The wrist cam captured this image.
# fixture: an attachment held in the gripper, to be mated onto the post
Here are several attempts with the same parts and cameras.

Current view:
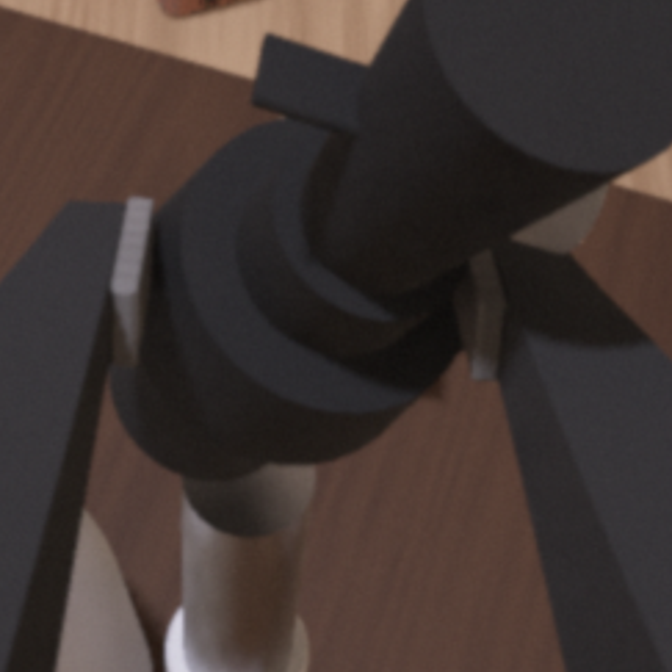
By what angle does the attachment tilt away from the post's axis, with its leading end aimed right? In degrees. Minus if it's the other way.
-17.6
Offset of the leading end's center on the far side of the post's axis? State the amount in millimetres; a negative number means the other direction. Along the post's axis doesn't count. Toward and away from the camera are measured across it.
2
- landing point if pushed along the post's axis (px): (205, 455)

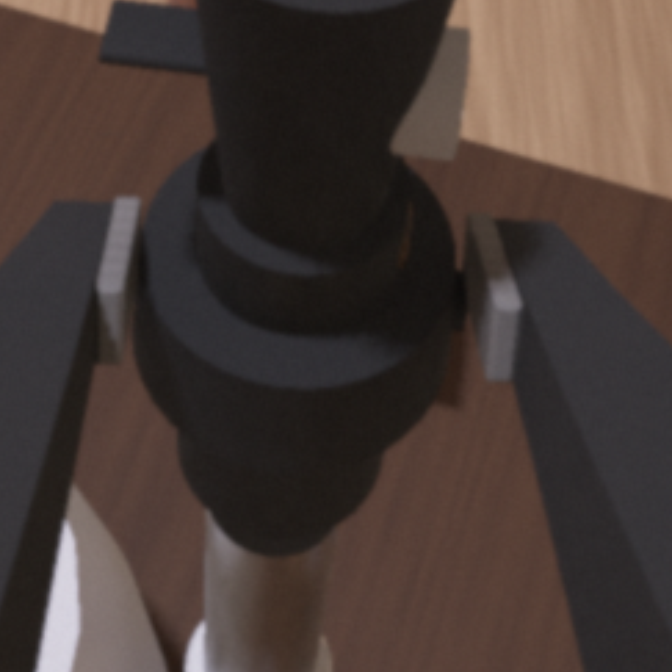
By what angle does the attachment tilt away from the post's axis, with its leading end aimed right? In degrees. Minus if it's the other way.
0.0
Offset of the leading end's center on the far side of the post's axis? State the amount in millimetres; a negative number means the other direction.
0
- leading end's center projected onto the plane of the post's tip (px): (275, 491)

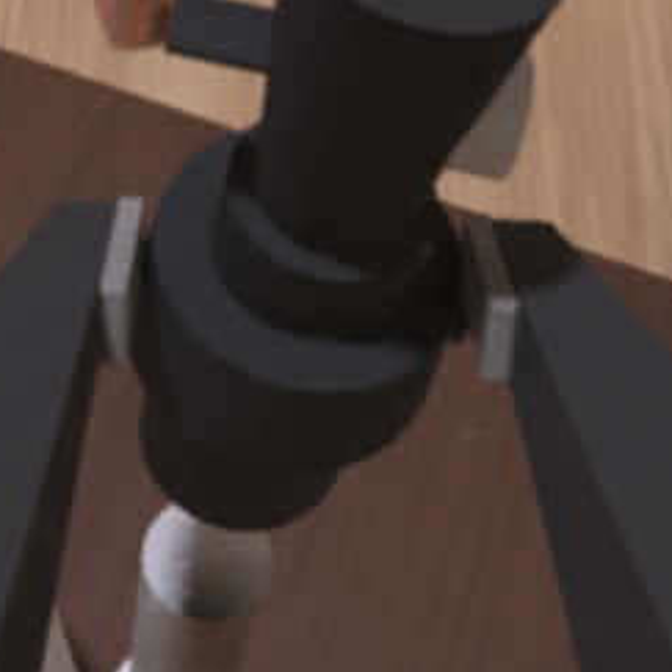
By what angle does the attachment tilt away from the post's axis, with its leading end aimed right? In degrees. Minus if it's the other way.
-4.2
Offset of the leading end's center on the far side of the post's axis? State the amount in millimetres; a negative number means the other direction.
3
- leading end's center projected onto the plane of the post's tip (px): (219, 537)

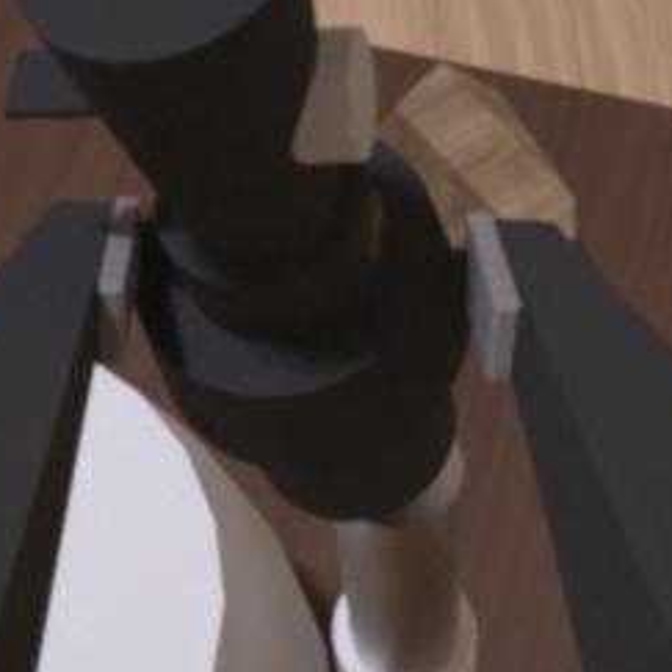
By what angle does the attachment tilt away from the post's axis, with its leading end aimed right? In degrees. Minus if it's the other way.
7.4
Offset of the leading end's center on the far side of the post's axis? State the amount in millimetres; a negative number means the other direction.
-3
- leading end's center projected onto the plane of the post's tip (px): (360, 487)

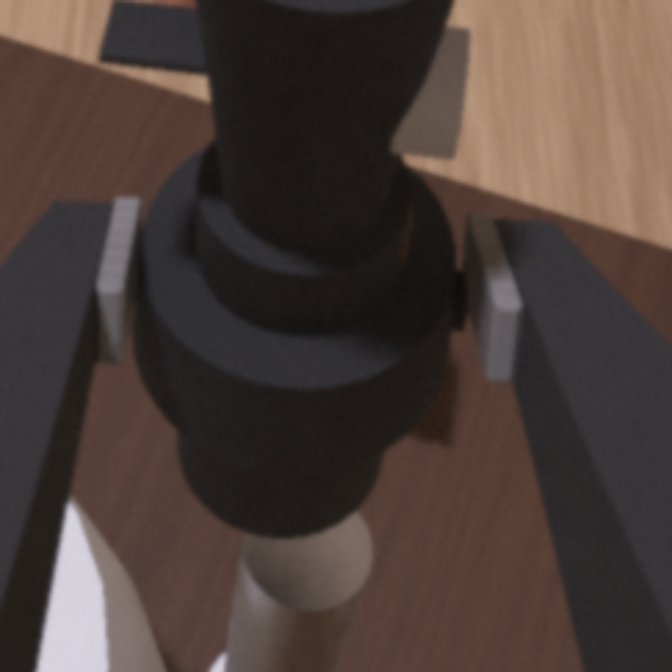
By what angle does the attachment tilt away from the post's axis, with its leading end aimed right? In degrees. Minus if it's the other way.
2.0
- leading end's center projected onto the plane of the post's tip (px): (263, 540)
